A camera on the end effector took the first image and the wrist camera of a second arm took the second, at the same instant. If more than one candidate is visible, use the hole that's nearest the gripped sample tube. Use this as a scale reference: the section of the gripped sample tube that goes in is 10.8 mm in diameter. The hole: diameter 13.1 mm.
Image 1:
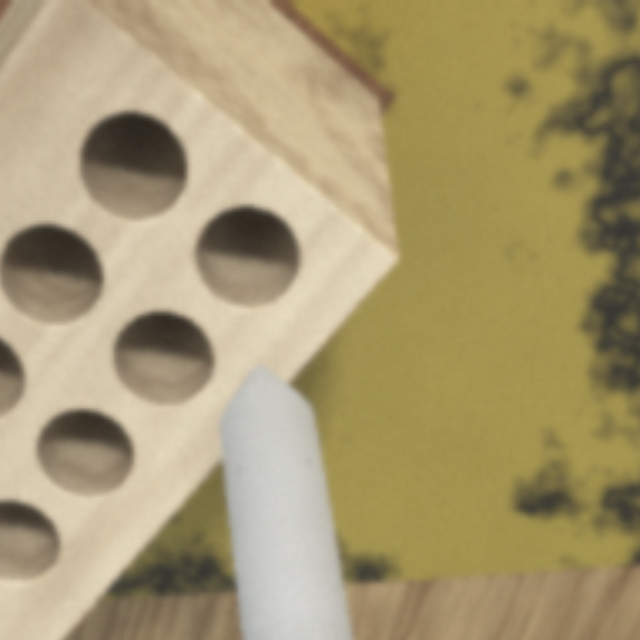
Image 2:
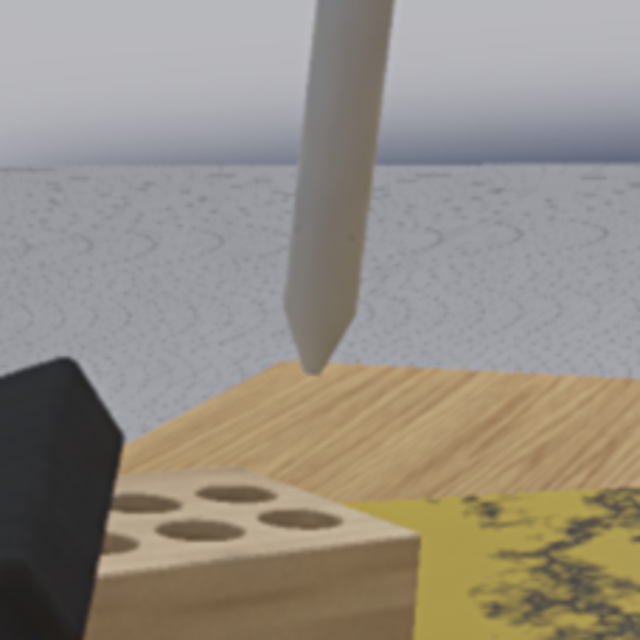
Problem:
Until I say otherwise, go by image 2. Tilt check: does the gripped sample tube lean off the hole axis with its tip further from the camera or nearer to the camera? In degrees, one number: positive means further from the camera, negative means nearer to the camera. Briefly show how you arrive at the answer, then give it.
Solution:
If it were straight, the gripped sample tube would be seen about 81° from end-on
It's seen about 70° from end-on
Its rear end leans 81 - 70 = 11° nearer to the camera, so its tip points further from the camera
Final answer: 11
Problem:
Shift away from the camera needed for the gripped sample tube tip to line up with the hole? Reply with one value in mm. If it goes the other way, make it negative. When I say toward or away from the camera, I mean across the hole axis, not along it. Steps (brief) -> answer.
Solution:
Image 2: tip at (312, 372), hole at (299, 518)
Image 1: tip at (260, 374), hole at (247, 259)
Let g be the gap along the axis, d the offset away from image 2's camera, and s the offset to the right in image 2
s ≈ 0.5 mm
In image 2 it looks 21.4 mm out along the axis: 0.97 g + 0.24 d = 21.4
In image 1 it looks 12.8 mm out along the axis: 0.37 g - 0.88 d - 0.29 s = 12.8
Solving: g = 23.3 mm, d = -4.9 mm
Final answer: 4.9
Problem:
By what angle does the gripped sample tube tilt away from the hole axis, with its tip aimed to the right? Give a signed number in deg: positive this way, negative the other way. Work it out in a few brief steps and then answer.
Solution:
Tip at (312, 372)
50 mm back along its center line: (351, 32)
If it were straight, that would be at (334, 27)
The difference has a component of 16.9 px to the right
At about 7.14 px/mm, that's 16.9 / 7.14 = 2.4 mm
Its rear end leans asin(2.4 / 50) = 3° that way, so its tip points to the left
Final answer: -3
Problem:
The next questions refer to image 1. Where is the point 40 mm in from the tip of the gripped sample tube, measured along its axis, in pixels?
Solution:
(293, 606)
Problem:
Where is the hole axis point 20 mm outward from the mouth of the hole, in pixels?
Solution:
(244, 325)
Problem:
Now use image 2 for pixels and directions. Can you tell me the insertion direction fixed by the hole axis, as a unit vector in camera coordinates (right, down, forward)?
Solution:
[-0.07, 0.99, 0.13]
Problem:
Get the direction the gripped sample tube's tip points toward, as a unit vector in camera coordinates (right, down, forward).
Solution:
[-0.13, 0.94, 0.31]
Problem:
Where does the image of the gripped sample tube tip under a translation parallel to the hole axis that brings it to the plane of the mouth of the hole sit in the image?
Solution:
(302, 526)
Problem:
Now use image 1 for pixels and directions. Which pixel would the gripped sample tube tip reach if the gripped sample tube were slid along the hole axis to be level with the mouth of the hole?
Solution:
(262, 295)
